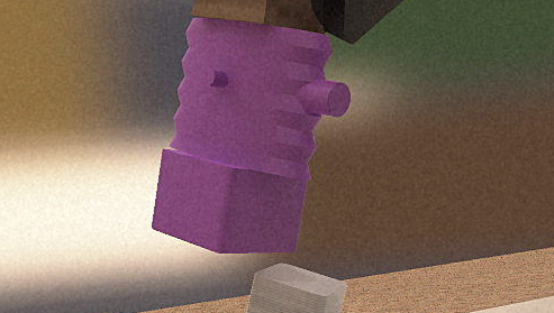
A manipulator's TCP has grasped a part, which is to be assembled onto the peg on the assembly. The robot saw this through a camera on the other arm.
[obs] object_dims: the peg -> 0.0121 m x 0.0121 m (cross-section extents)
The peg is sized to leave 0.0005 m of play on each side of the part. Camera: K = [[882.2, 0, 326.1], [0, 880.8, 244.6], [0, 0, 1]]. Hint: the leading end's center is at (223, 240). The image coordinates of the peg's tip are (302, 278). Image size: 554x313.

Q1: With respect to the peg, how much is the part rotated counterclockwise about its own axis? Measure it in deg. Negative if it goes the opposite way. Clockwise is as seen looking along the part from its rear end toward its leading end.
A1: -23
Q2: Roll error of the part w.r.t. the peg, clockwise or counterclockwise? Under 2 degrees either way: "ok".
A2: clockwise
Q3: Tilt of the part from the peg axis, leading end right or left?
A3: right
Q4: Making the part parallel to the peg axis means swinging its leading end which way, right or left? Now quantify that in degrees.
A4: left, 3 degrees
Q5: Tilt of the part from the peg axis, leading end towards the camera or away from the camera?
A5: towards
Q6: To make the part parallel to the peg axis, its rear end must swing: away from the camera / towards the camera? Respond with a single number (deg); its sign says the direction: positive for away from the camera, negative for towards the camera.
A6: -3
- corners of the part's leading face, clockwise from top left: (147, 228), (227, 228), (298, 252), (219, 254)
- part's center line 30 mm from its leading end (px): (254, 45)
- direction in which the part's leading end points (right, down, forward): [-0.17, 0.97, 0.16]
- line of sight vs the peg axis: 76 degrees
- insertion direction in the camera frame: [-0.23, 0.95, 0.21]
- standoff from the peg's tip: 3 mm
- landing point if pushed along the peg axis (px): (219, 260)
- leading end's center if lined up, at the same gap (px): (307, 258)
